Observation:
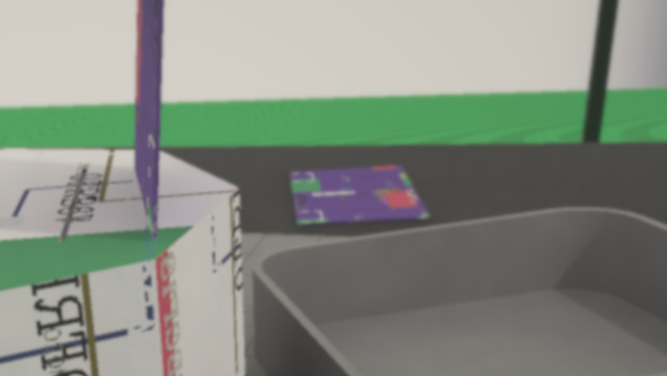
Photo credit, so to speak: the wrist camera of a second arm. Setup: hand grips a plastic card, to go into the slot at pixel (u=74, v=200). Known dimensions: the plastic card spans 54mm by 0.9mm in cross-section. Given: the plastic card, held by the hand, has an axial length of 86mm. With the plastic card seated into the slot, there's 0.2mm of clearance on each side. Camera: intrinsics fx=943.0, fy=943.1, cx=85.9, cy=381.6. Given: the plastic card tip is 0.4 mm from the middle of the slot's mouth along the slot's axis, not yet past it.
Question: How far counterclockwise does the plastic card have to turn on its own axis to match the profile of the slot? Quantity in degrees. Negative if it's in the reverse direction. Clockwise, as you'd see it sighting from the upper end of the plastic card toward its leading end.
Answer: -5
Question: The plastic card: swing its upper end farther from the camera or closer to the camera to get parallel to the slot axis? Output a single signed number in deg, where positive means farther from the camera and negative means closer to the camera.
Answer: 0
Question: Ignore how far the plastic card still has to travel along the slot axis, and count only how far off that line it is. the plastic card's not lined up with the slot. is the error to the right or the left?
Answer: to the right
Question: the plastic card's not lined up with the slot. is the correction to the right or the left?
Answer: to the left
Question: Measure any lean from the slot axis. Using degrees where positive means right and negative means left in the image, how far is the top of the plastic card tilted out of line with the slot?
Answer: 6°
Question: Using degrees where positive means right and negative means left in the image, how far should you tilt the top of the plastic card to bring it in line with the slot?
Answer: -6°
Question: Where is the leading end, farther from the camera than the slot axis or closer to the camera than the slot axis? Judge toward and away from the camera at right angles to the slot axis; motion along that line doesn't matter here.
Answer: Closer
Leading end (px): (144, 198)
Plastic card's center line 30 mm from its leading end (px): (147, 38)
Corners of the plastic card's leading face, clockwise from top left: (134, 168), (138, 168), (156, 236), (151, 236)
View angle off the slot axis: 75°
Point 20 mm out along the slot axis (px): (64, 100)
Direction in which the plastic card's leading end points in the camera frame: [0.00, 0.90, 0.44]
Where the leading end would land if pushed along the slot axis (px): (144, 200)
